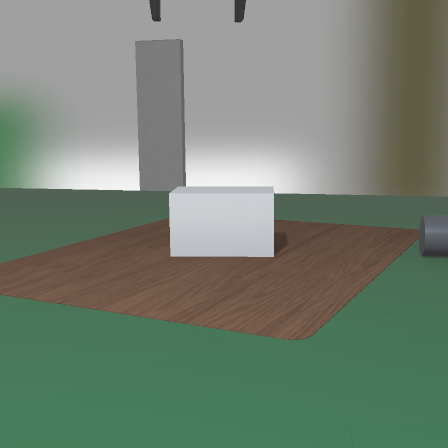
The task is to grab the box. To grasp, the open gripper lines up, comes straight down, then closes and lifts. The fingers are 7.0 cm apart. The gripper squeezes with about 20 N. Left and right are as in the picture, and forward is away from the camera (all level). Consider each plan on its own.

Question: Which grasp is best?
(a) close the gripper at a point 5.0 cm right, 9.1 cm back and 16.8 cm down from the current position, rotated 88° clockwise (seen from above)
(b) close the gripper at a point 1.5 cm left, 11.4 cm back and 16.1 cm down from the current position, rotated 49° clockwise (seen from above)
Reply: (a)
